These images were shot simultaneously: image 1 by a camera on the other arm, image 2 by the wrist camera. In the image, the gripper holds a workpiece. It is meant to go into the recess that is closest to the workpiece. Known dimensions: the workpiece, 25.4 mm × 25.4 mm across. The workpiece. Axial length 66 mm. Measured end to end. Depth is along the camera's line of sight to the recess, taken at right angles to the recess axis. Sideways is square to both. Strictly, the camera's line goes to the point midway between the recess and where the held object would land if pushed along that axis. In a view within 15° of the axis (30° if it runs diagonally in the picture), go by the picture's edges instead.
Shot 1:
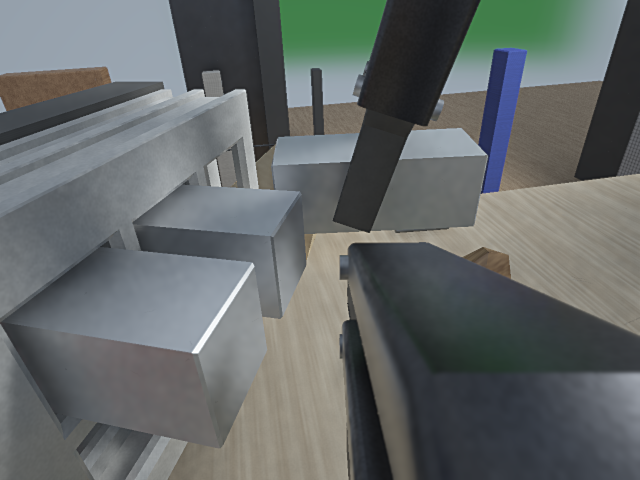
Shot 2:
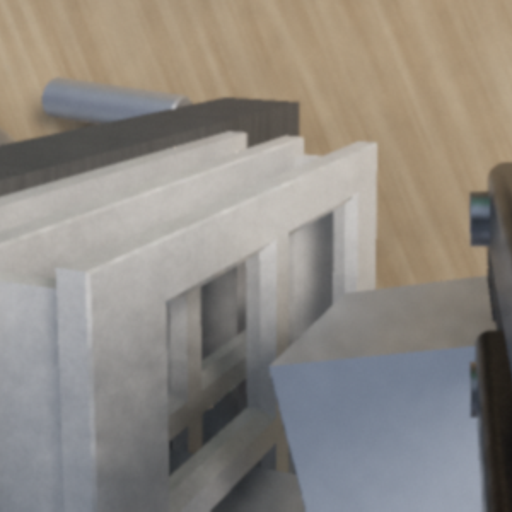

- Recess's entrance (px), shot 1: (232, 191)
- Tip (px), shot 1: (278, 185)
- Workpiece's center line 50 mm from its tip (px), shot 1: (422, 178)
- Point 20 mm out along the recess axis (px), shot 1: (283, 195)
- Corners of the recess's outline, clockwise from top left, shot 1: (207, 169), (241, 143), (251, 209), (222, 243)
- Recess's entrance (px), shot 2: (228, 366)
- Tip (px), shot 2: (328, 410)
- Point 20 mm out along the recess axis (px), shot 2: (348, 386)
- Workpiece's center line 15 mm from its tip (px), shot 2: (426, 402)
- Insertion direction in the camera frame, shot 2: [-0.95, -0.06, 0.30]
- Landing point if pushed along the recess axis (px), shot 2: (212, 389)
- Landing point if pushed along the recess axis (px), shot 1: (228, 182)
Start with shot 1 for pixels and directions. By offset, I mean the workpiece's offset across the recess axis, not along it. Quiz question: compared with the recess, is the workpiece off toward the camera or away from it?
Toward it
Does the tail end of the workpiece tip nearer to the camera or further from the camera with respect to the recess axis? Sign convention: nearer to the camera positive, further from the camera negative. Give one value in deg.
-13
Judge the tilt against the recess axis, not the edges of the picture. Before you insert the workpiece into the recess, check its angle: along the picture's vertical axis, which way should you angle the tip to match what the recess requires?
Up
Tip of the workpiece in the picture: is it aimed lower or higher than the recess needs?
lower
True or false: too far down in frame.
False
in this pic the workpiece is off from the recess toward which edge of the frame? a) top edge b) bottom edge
a
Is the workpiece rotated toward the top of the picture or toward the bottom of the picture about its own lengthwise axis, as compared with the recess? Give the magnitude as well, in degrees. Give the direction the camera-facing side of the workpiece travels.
Down, 3°
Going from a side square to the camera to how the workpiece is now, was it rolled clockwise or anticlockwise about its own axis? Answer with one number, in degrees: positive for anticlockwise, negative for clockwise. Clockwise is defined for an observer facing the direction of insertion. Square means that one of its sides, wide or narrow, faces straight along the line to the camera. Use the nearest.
26
